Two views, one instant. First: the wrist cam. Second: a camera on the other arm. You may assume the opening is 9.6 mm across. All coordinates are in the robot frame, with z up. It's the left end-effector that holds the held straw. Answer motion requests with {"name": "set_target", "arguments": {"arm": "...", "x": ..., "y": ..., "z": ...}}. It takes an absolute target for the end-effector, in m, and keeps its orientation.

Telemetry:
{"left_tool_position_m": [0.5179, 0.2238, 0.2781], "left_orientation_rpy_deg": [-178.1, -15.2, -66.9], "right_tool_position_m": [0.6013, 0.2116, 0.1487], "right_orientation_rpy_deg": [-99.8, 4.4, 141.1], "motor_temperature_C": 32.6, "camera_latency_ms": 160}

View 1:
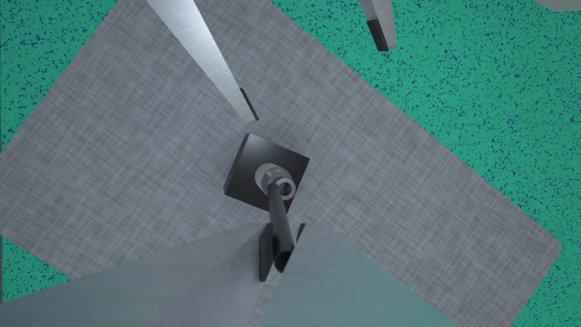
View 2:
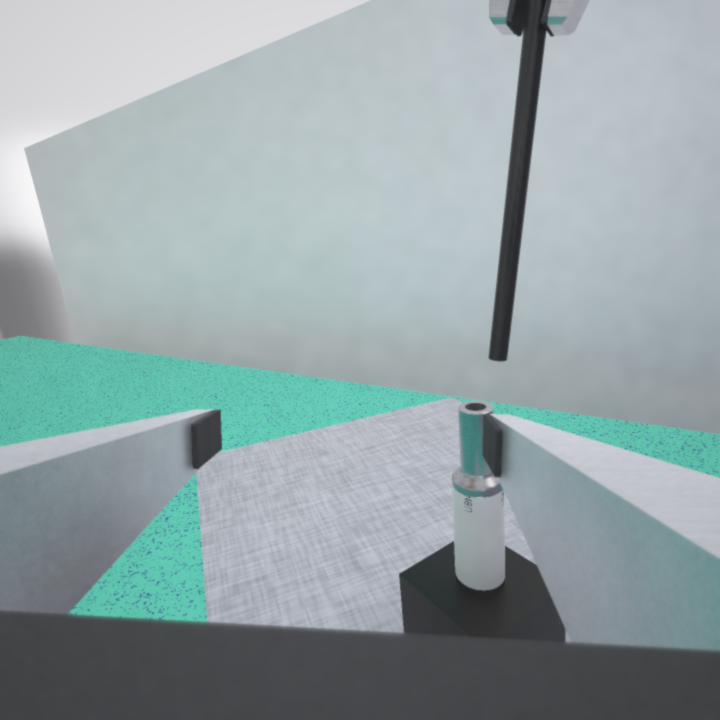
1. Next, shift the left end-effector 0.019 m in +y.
{"name": "set_target", "arguments": {"arm": "left", "x": 0.5179, "y": 0.2428, "z": 0.2781}}

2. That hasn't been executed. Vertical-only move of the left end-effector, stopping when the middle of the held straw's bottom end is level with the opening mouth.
{"name": "set_target", "arguments": {"arm": "left", "x": 0.5179, "y": 0.2238, "z": 0.2532}}
